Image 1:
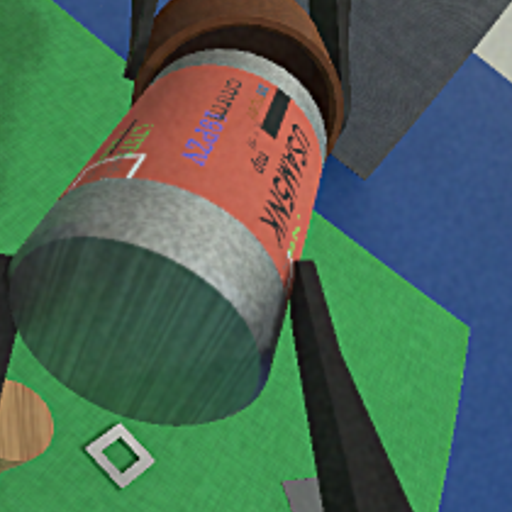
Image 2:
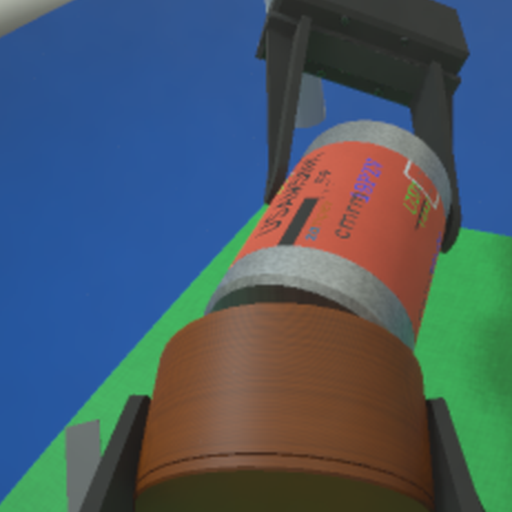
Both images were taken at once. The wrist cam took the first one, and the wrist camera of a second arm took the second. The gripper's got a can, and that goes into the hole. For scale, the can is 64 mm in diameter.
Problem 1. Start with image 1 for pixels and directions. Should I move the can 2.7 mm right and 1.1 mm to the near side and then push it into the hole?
Not yet. Tilt the can's tail end 17 degrees right, pivoting on its leading end. Then make that move, and push it straight in.
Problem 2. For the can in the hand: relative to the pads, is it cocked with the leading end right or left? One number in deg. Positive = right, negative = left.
17
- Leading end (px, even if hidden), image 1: [232, 135]
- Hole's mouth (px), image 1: [237, 116]
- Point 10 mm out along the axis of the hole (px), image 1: [239, 130]
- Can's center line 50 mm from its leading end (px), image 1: [189, 221]
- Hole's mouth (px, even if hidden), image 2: [290, 387]
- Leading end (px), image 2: [298, 361]
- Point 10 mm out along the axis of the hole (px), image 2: [292, 358]
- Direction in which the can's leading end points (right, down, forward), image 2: [-0.24, 0.56, -0.79]
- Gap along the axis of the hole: 10.5 mm
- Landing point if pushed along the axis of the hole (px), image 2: [297, 391]
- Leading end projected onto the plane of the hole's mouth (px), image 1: [230, 120]
